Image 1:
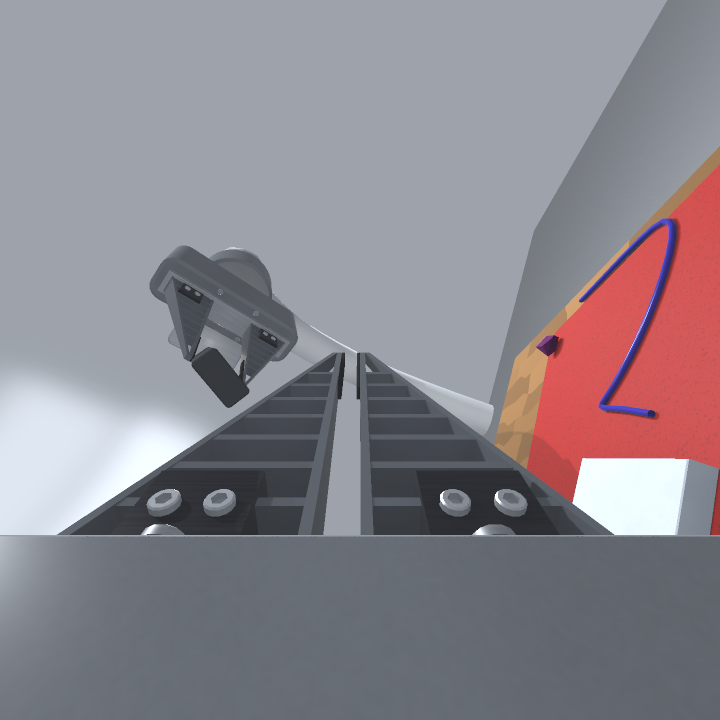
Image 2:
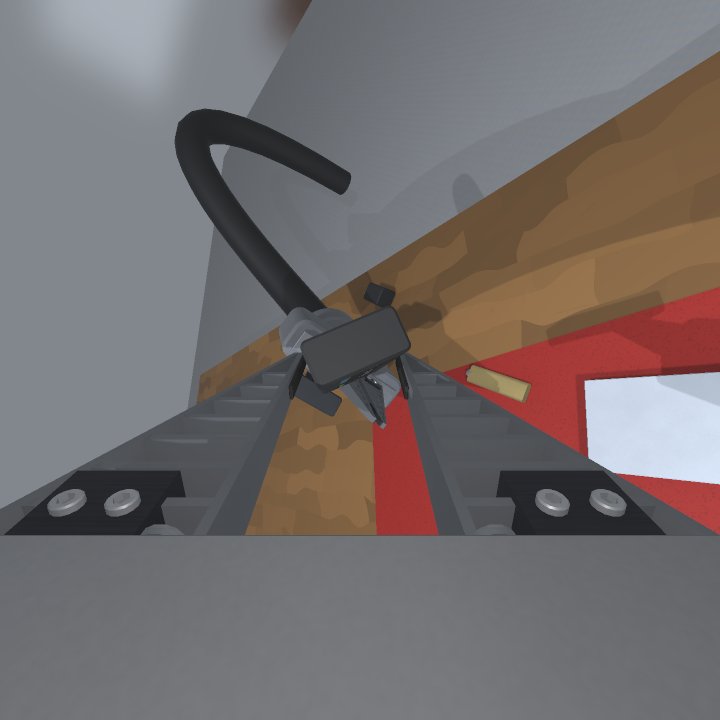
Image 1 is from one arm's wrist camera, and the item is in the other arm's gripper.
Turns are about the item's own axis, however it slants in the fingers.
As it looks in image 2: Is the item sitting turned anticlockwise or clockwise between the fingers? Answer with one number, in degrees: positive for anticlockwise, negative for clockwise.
23.9
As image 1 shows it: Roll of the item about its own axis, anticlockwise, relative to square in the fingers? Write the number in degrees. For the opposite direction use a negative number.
-23.9
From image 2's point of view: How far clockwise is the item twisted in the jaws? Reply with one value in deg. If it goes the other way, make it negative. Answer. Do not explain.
-23.9
